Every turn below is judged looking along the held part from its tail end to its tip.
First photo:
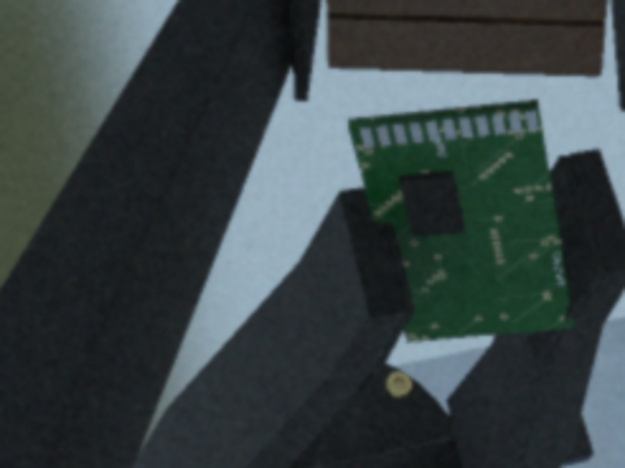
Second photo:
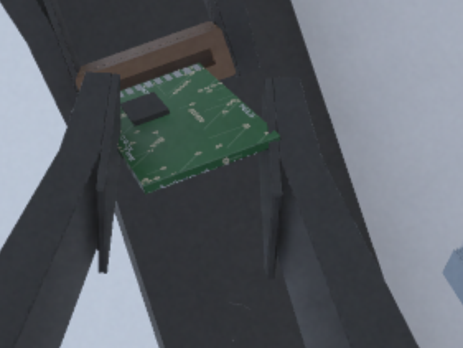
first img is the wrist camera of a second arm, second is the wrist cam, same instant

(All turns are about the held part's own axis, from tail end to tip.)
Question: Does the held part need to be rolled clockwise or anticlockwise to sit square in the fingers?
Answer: clockwise
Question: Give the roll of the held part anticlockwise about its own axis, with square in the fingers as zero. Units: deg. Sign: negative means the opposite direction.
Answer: 17
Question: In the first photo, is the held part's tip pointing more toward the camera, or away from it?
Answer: toward
